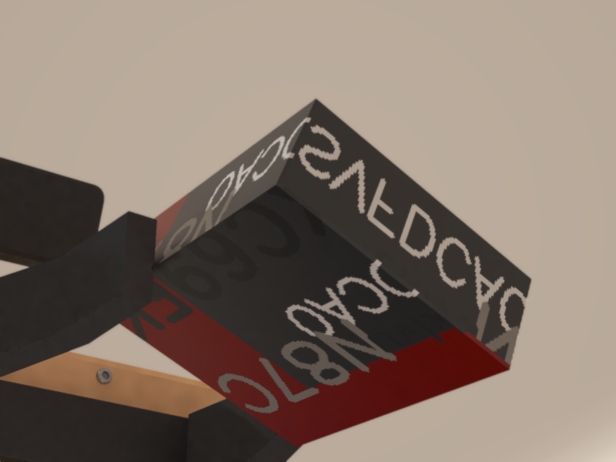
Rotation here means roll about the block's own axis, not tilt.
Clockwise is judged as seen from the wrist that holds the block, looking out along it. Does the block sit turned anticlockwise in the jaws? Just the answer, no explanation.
yes
